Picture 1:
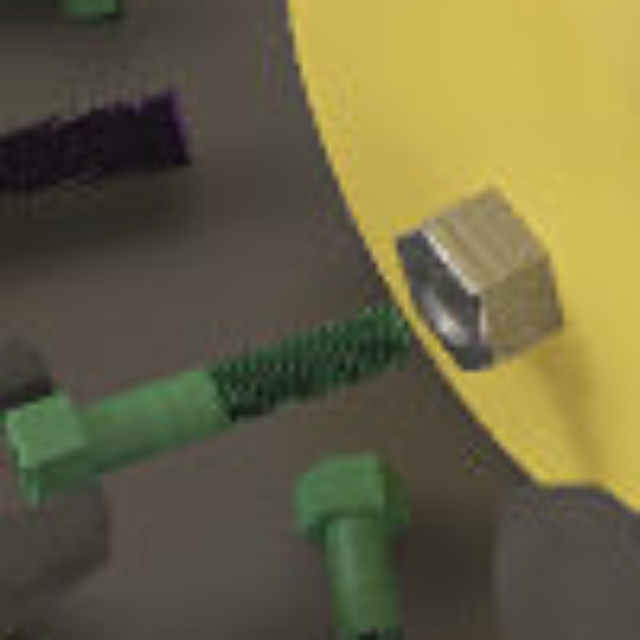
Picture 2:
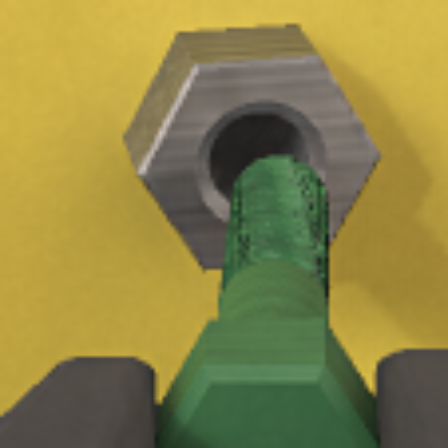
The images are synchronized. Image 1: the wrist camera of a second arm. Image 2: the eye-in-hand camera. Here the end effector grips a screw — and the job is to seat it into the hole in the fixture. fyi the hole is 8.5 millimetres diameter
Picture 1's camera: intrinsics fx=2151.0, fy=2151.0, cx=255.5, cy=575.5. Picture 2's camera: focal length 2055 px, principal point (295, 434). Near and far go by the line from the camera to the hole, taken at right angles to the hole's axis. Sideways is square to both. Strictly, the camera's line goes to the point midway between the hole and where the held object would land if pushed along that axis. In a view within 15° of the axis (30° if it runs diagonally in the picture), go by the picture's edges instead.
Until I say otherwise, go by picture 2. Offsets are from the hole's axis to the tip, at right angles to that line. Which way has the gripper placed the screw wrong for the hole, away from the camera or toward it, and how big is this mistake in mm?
Away from the camera, 0.9 mm.
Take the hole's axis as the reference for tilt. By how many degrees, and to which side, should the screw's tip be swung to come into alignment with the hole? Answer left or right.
10 degrees, left
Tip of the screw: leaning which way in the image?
Right
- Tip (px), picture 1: (399, 334)
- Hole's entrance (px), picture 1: (442, 303)
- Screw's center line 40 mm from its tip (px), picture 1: (74, 446)
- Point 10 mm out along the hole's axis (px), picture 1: (371, 344)
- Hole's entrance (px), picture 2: (261, 166)
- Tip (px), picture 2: (279, 200)
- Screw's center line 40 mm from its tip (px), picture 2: (268, 415)
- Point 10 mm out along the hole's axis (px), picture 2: (283, 206)
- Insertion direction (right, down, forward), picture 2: [-0.19, -0.43, 0.88]
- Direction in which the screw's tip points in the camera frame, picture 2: [0.01, -0.44, 0.90]
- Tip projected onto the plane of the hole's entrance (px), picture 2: (265, 176)
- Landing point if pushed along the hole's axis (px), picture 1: (443, 309)
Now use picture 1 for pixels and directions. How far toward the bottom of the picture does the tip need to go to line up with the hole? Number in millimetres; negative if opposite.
-0.7
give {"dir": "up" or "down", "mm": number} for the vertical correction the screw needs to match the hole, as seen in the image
{"dir": "up", "mm": 0.7}
